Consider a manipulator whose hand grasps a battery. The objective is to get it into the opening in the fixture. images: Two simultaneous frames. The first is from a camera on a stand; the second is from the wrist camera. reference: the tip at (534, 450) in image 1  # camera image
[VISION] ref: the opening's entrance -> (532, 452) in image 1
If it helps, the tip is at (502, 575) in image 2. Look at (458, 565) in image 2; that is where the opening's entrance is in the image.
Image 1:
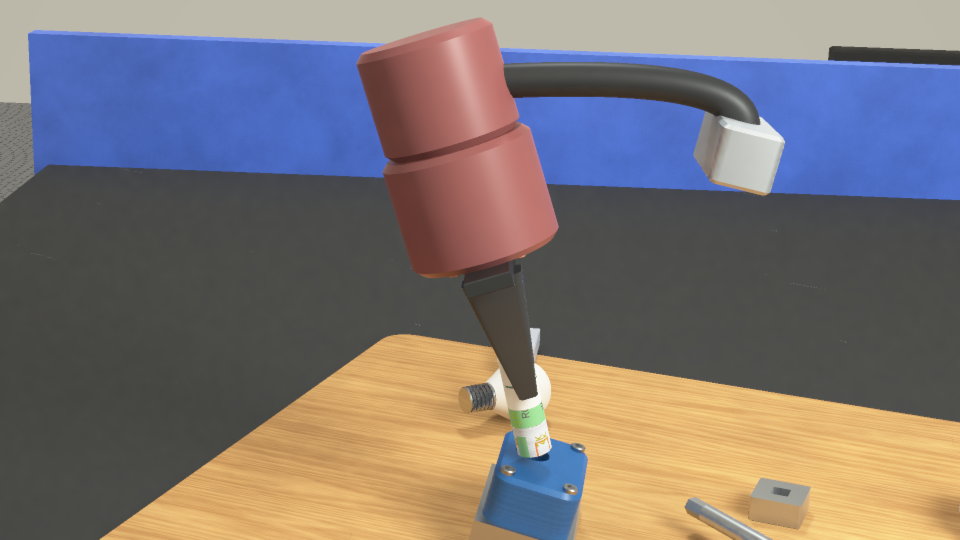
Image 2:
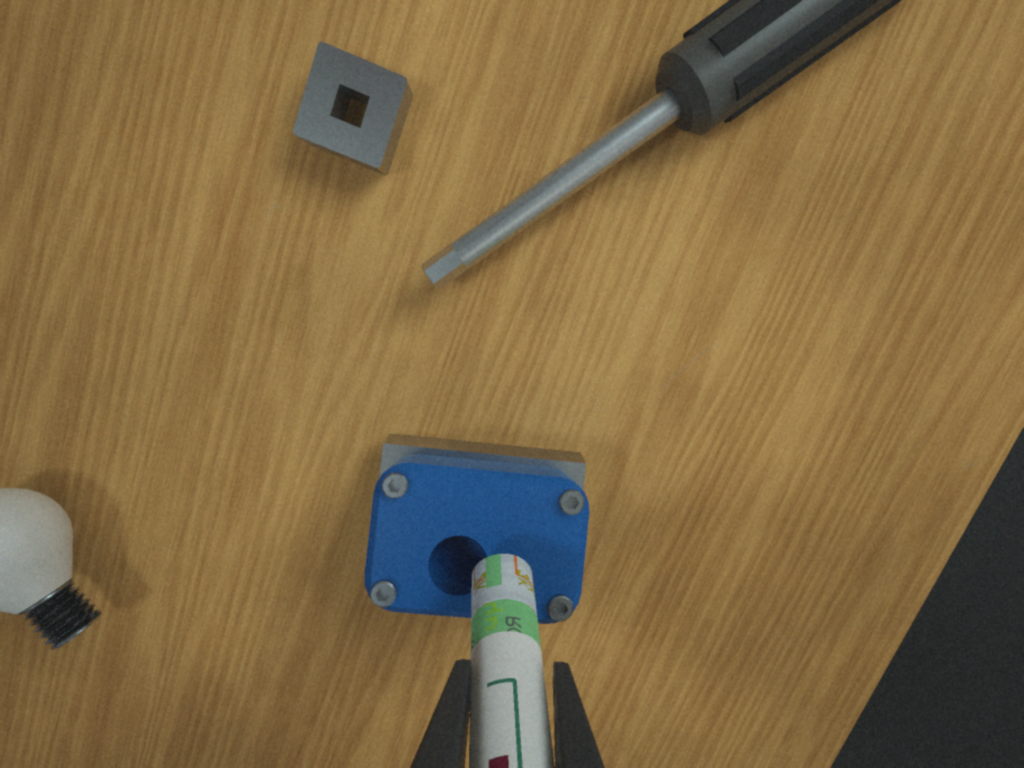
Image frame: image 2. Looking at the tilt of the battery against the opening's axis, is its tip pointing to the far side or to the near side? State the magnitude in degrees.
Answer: Near side, 27 deg
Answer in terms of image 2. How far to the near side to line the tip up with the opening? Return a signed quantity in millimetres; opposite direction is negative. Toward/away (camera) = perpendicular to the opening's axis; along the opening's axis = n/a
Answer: 1.0
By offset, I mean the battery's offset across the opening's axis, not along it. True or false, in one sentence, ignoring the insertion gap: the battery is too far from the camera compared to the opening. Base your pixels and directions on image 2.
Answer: True, it is too far from the camera.
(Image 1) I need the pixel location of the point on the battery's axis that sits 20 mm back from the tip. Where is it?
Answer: (525, 406)
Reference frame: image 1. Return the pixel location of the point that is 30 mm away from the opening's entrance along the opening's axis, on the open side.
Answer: (552, 389)
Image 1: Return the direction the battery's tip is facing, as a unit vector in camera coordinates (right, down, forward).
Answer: [0.20, 0.93, 0.29]
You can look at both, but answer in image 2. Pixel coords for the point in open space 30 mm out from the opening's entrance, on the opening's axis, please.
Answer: (452, 615)
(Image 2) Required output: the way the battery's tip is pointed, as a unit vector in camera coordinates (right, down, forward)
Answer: [-0.06, -0.43, 0.90]
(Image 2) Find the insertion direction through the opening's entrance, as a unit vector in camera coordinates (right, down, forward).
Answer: [-0.06, 0.02, 1.00]
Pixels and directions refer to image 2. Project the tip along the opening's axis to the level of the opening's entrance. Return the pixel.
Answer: (500, 567)
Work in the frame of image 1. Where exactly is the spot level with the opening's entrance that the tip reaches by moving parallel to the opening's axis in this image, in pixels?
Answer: (531, 462)
